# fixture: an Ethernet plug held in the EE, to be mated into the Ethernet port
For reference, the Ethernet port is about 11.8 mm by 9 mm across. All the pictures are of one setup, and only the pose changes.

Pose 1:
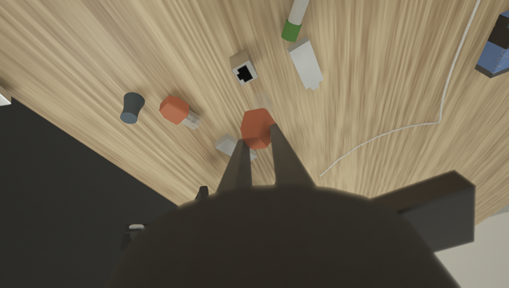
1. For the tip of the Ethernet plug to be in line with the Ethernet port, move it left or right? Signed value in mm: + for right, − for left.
-7

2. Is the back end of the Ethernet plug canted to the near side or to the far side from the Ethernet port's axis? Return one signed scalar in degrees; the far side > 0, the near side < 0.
6

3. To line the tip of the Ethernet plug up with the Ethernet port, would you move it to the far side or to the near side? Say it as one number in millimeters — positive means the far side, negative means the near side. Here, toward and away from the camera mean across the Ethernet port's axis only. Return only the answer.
-3

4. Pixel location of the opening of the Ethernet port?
(245, 74)

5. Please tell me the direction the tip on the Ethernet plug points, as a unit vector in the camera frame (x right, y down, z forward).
[0.18, -0.85, 0.49]

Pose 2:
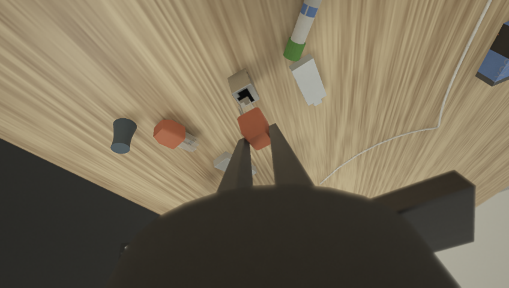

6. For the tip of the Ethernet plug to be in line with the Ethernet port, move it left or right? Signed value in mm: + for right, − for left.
1

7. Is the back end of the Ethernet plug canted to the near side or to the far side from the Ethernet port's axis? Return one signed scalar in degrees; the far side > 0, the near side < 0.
-1

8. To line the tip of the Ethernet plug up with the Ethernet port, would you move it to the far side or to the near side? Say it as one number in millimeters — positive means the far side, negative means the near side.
-2

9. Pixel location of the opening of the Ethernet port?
(246, 96)

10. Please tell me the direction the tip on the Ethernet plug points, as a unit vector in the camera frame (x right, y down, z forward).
[-0.25, -0.72, 0.65]

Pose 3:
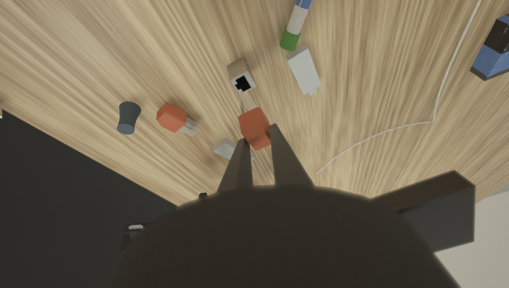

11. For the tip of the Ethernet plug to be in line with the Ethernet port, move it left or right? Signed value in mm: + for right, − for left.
0

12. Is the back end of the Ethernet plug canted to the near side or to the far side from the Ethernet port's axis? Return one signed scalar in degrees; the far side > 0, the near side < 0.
0

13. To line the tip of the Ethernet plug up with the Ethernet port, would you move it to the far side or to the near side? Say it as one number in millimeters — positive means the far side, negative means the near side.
0

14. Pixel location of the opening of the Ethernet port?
(243, 83)

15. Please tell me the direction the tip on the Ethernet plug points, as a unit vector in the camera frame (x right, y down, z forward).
[-0.20, -0.77, 0.61]

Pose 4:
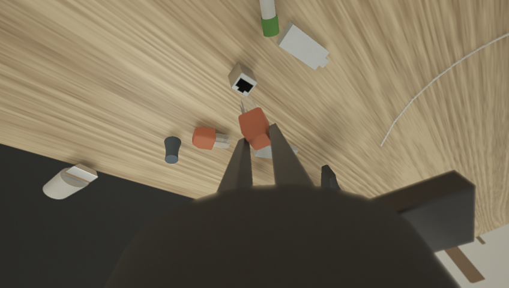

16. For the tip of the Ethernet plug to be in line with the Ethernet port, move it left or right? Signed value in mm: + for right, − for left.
1

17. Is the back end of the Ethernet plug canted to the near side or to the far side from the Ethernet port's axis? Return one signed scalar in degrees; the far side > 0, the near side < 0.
6

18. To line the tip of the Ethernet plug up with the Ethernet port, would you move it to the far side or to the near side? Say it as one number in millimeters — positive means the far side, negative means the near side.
2

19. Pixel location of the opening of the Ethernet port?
(244, 85)

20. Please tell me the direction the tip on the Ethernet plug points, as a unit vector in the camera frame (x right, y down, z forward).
[-0.20, -0.77, 0.61]

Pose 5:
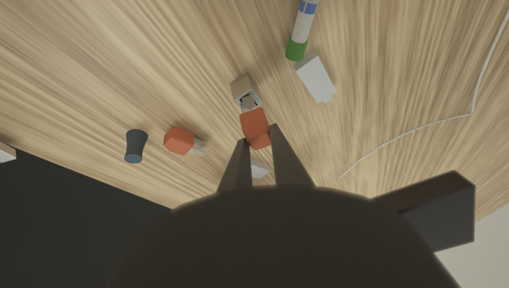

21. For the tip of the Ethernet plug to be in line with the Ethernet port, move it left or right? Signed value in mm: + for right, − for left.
0

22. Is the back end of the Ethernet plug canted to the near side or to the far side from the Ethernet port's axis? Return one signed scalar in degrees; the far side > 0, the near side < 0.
0

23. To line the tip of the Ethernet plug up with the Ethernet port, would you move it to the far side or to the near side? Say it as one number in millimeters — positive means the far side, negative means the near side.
0

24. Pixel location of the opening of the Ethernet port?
(248, 102)

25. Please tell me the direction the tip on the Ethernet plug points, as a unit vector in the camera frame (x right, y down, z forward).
[-0.20, -0.77, 0.61]

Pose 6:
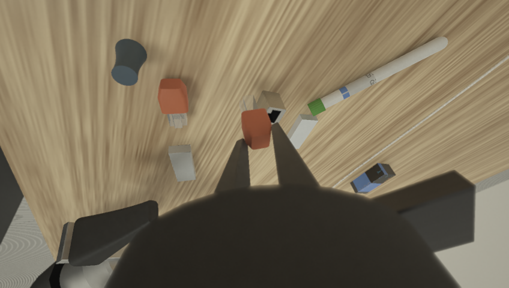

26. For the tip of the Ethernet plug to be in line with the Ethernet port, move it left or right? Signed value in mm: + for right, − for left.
13

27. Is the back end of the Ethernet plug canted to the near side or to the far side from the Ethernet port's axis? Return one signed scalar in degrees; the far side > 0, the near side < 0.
1

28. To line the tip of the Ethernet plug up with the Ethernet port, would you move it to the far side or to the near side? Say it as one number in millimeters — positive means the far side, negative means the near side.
20

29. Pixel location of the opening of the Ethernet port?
(273, 116)

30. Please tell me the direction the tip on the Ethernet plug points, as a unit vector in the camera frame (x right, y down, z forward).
[-0.23, -0.77, 0.59]

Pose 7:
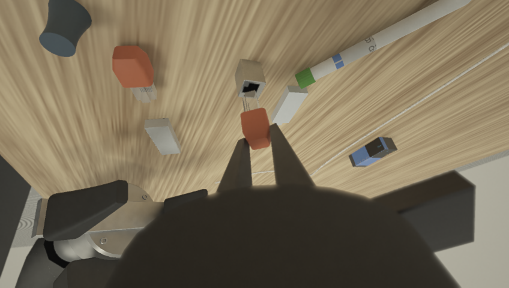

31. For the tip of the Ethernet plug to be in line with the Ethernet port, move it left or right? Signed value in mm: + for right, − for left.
1

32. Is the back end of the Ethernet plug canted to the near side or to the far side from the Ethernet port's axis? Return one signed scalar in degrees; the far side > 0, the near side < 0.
0

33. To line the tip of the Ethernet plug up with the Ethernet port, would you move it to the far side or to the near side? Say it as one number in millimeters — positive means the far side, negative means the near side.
-2

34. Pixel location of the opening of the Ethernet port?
(251, 90)

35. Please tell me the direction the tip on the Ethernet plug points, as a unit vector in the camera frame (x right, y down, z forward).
[-0.13, -0.88, 0.47]

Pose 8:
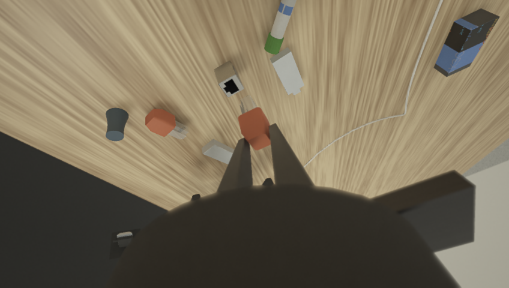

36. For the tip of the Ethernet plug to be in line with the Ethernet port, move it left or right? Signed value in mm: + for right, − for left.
-7

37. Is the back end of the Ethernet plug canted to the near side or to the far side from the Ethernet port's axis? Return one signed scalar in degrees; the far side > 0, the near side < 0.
-2

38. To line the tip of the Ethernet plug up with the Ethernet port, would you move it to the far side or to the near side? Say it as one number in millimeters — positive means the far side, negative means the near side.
4

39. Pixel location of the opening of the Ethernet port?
(231, 86)

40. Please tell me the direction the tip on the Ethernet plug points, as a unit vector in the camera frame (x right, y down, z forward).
[-0.20, -0.77, 0.61]
